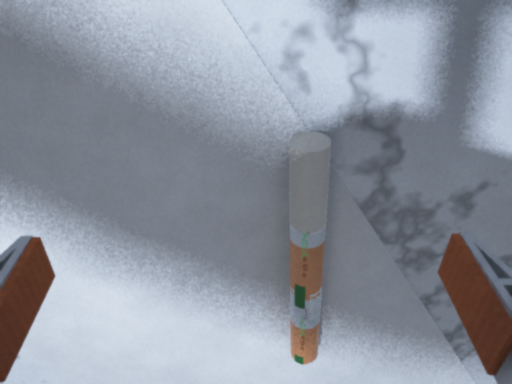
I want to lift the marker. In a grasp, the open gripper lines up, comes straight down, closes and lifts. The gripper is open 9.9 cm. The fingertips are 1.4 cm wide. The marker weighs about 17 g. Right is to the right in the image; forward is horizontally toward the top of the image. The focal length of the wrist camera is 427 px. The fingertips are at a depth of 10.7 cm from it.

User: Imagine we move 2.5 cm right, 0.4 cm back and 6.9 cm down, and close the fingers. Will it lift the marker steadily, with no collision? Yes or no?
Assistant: Yes

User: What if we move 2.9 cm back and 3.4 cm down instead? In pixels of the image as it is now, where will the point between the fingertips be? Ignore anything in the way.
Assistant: (248, 245)

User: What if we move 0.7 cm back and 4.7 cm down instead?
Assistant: (247, 175)

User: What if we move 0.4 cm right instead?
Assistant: (264, 254)

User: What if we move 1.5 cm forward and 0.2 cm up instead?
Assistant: (247, 211)

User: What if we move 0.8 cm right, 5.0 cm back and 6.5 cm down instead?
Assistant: (266, 231)

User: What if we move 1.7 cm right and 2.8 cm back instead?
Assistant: (307, 323)
